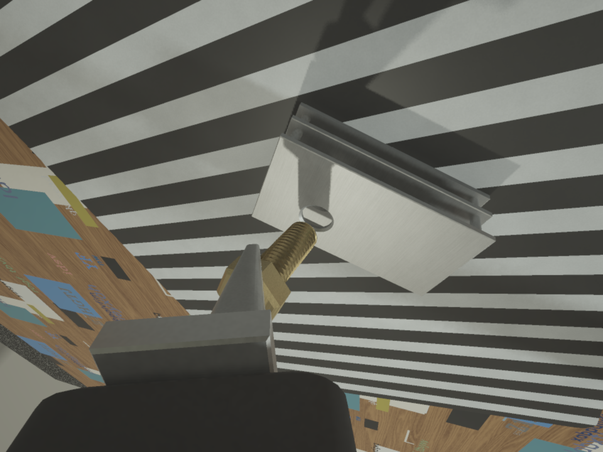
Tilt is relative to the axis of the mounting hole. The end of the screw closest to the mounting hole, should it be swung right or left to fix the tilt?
It should be swung left.
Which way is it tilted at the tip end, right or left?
right
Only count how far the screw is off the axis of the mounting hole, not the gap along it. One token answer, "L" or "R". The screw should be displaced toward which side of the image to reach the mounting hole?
R
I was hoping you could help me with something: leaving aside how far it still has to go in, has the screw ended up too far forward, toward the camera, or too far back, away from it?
back
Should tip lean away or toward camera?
toward
